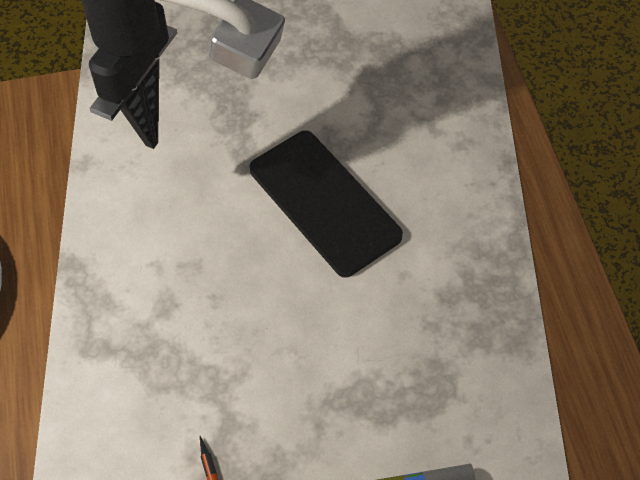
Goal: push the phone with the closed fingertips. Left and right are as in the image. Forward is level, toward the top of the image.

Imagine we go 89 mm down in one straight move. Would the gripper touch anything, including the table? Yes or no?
No
